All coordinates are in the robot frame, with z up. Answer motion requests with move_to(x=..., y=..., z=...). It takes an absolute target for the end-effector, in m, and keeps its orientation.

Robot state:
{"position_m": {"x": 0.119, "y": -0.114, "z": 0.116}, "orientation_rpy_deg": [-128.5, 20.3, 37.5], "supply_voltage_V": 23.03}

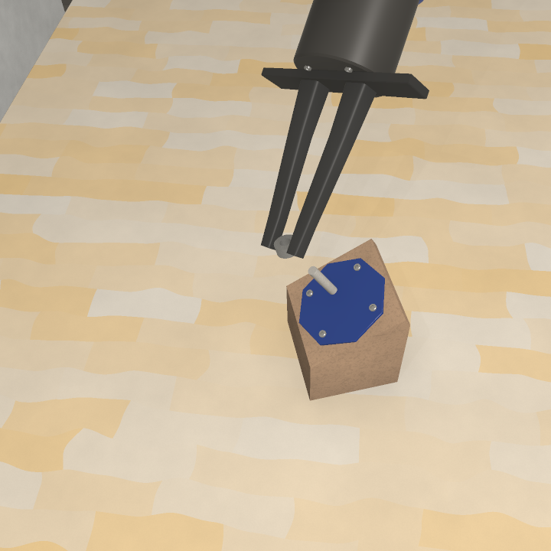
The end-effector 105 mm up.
move_to(x=0.119, y=-0.114, z=0.221)
